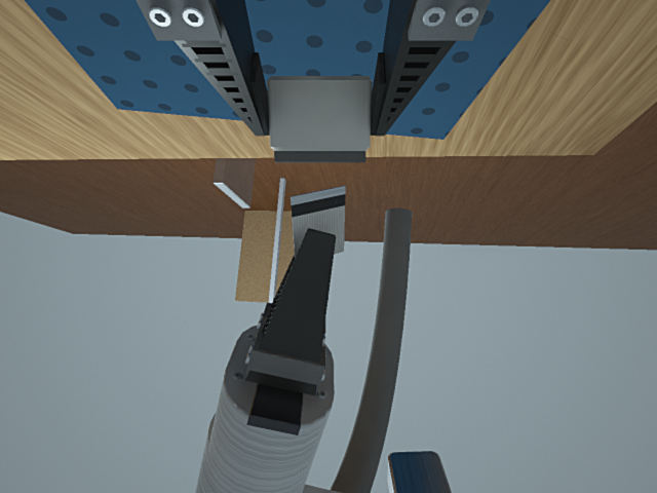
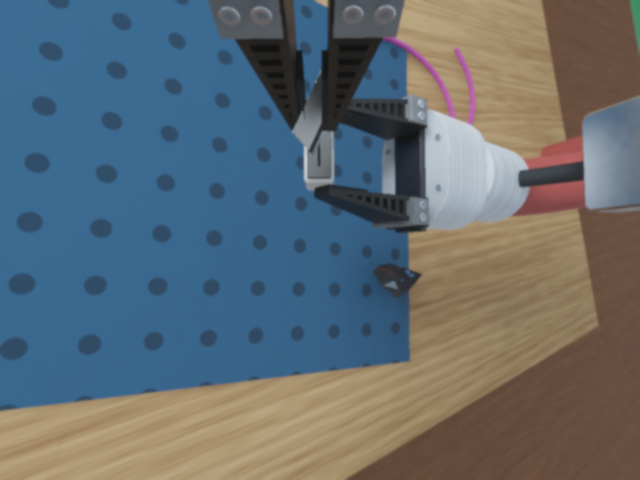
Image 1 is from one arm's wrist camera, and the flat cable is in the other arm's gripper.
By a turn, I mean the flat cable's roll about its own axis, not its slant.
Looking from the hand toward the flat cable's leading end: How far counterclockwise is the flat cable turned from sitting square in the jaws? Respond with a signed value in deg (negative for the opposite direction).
-26.3
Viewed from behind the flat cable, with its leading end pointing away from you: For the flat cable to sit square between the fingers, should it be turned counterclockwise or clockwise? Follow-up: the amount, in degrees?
counterclockwise, 26.3 deg
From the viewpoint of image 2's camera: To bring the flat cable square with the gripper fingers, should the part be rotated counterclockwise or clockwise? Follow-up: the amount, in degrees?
counterclockwise, 26.3 deg
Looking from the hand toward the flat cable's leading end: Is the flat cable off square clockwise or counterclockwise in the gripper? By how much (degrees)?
clockwise, 26.3 deg
